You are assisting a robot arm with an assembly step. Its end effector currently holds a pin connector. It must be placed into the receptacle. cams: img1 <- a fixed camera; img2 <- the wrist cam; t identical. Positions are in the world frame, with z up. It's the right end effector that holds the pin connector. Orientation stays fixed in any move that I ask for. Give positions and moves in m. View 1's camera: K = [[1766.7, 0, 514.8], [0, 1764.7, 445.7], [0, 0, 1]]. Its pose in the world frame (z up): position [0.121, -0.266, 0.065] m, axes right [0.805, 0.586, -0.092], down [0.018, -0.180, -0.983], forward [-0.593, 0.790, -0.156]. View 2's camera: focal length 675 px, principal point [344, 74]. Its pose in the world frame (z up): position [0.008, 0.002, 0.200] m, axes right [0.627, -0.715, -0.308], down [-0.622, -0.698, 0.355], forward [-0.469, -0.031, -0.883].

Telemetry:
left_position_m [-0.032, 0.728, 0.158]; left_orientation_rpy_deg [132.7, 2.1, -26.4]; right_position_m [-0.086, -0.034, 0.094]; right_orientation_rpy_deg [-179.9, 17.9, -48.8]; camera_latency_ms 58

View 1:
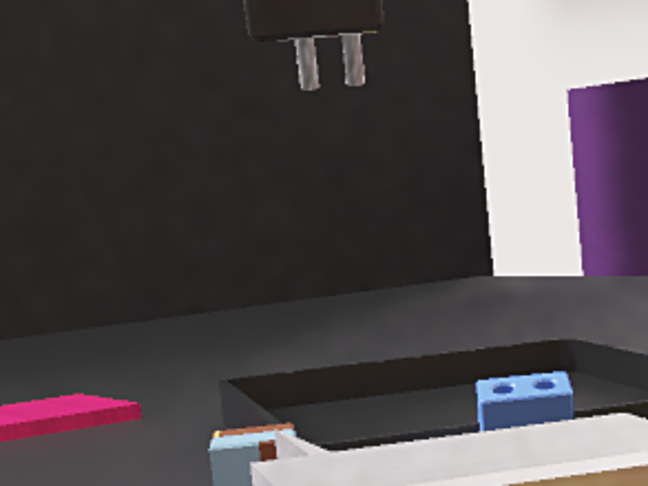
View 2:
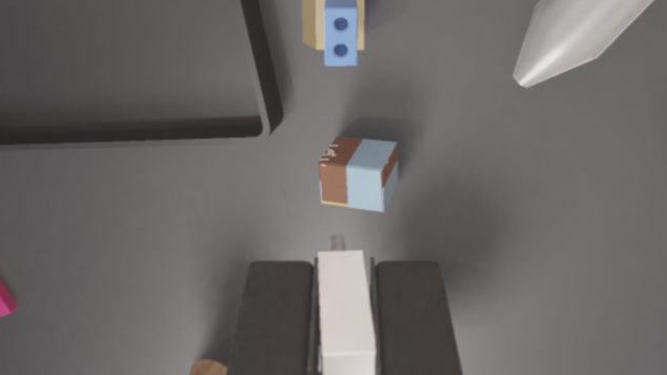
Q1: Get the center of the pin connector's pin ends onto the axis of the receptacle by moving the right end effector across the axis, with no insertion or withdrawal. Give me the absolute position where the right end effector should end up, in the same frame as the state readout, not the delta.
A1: [-0.062, -0.016, 0.093]
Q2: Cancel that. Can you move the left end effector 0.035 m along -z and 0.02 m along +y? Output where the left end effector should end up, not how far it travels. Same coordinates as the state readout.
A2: [-0.032, 0.748, 0.123]
